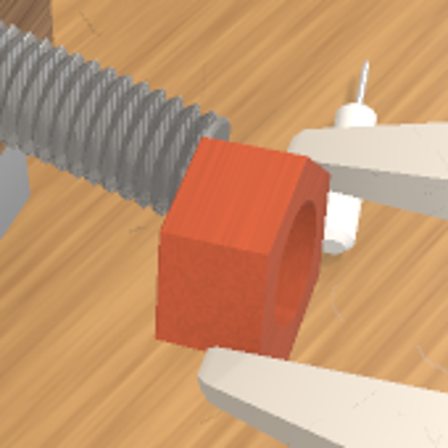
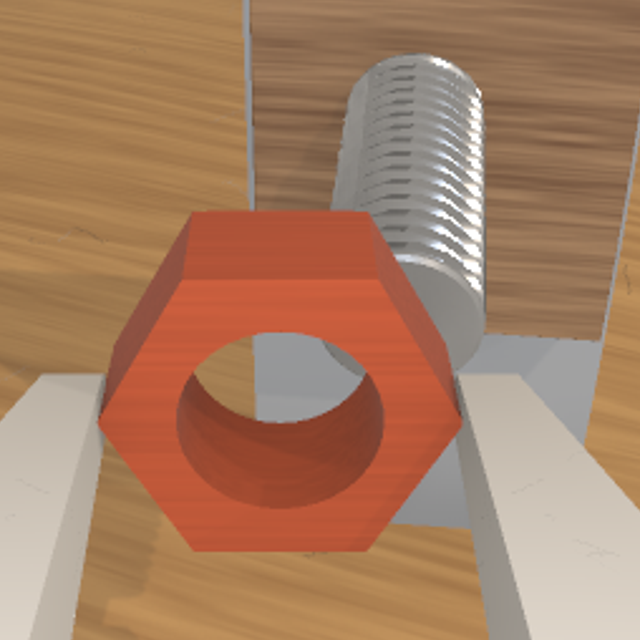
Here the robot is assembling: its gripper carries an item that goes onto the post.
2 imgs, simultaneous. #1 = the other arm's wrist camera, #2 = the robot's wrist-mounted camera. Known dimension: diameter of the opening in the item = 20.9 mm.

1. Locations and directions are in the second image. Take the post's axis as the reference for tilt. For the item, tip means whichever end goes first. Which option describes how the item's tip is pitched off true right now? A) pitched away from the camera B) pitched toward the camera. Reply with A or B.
A

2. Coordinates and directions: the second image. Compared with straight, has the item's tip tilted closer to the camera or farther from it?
Farther from the camera.

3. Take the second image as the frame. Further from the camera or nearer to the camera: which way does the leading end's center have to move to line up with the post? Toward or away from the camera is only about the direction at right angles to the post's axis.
Nearer

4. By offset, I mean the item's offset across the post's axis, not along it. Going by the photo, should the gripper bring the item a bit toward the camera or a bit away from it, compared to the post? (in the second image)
A bit toward the camera, 1.2 mm.
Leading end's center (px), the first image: (194, 243)
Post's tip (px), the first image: (206, 172)
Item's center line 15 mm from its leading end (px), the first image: (283, 262)
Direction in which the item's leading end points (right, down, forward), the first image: [-0.91, -0.22, 0.37]
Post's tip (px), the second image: (400, 325)
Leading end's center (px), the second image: (280, 343)
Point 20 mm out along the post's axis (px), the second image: (389, 449)
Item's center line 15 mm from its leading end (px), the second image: (280, 413)
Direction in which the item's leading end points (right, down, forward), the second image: [0.00, -0.49, 0.87]
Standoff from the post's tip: 4.4 mm
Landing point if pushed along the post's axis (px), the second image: (284, 318)
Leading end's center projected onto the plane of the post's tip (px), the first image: (170, 232)

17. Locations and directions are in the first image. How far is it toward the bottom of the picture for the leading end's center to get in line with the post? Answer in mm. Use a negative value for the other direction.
-11.3

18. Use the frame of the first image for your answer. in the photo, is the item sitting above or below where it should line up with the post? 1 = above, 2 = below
2
